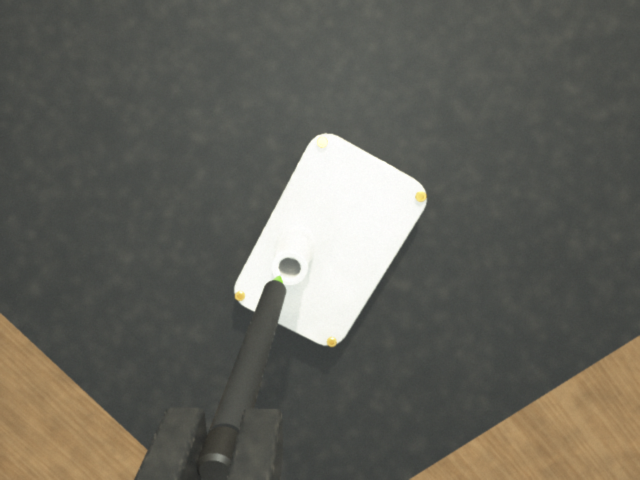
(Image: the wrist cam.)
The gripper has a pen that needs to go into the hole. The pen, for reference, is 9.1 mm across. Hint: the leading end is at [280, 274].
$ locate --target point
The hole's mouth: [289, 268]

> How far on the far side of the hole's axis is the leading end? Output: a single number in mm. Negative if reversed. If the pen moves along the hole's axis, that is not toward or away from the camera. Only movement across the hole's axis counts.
-2.2

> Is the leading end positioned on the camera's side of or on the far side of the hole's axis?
camera's side

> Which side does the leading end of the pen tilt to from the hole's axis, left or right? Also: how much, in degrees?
right, 0.7°

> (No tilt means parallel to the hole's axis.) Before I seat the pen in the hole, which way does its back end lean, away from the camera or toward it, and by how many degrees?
Away from the camera, by 5.4 degrees.

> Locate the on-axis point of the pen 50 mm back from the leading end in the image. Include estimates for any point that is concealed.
[258, 341]

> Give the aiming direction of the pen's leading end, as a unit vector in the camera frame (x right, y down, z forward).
[0.06, -0.36, 0.93]

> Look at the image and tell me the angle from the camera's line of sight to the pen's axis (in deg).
27.0°

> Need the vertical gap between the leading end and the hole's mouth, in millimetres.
15.4 mm

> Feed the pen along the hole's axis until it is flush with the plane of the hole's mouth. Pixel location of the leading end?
[283, 262]

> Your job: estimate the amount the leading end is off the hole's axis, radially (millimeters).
3.8 mm
